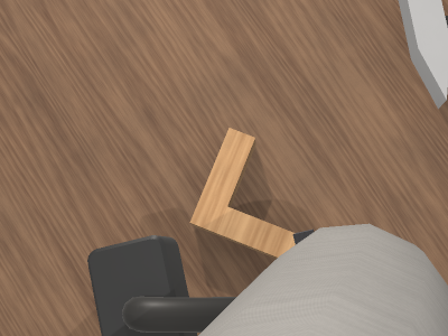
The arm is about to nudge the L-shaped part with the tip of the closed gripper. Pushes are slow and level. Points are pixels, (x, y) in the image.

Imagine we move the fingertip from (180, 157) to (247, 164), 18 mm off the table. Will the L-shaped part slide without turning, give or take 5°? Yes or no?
No
